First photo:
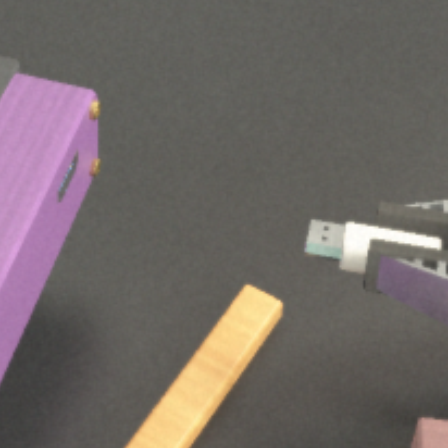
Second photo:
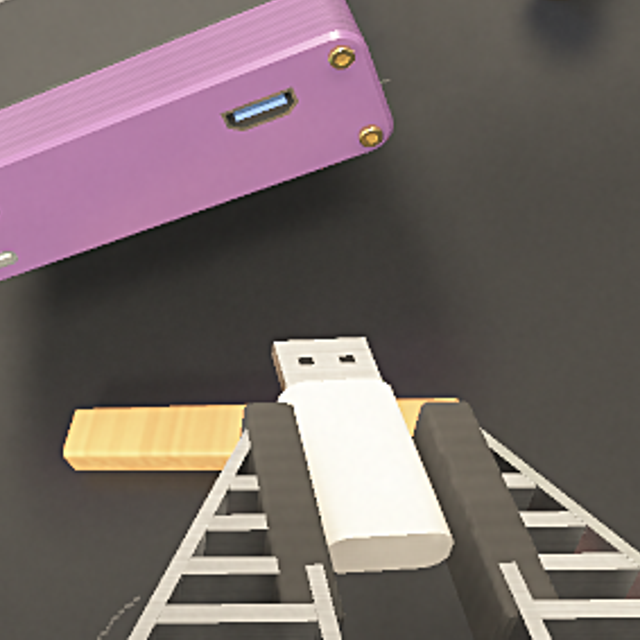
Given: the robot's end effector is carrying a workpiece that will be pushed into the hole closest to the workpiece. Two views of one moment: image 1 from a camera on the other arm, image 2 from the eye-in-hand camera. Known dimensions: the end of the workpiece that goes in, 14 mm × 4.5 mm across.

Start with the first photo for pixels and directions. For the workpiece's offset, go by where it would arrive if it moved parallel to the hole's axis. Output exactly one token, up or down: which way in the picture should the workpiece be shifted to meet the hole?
up

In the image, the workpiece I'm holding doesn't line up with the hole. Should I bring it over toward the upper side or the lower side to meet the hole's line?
upper
